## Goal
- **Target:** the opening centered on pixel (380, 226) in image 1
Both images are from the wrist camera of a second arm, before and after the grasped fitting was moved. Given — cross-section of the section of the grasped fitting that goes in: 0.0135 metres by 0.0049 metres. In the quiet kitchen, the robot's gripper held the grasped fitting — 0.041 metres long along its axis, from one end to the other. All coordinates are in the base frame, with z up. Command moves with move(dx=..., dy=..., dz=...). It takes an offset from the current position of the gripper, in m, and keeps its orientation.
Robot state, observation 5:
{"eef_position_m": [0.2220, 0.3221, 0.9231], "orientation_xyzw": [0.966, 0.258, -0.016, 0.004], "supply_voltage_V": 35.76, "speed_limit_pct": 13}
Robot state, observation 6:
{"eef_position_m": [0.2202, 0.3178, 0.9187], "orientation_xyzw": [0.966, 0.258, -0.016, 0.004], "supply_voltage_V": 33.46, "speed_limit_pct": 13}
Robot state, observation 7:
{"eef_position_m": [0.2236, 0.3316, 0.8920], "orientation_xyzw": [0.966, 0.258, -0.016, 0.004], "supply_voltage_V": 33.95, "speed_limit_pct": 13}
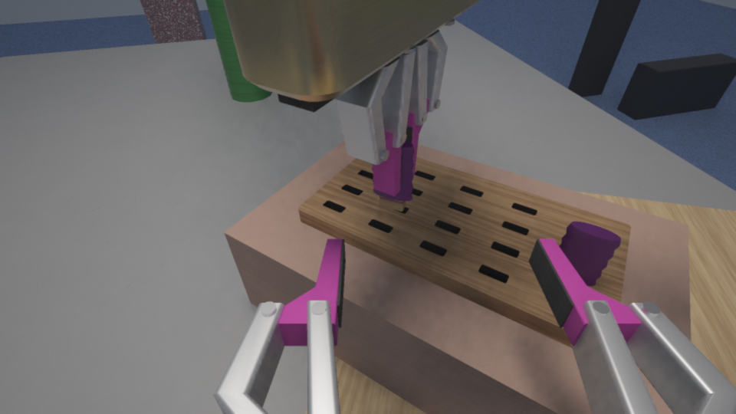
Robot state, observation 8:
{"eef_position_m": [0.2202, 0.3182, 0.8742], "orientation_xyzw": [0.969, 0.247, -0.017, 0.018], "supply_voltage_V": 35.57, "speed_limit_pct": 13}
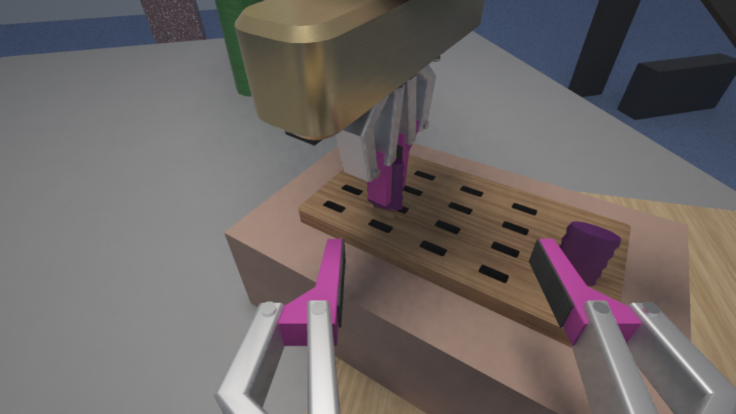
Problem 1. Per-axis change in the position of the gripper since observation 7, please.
[-0.0034, -0.0134, -0.0178]
